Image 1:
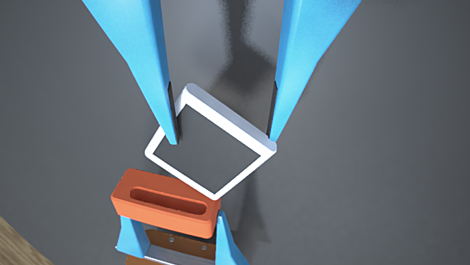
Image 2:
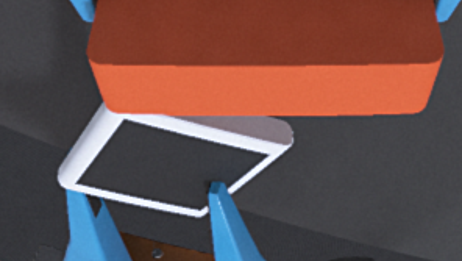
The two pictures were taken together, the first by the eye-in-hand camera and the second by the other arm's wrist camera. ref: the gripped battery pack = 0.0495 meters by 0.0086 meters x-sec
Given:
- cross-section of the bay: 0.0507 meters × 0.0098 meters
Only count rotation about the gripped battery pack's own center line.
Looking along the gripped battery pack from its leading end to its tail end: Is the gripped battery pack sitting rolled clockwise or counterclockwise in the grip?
Counterclockwise
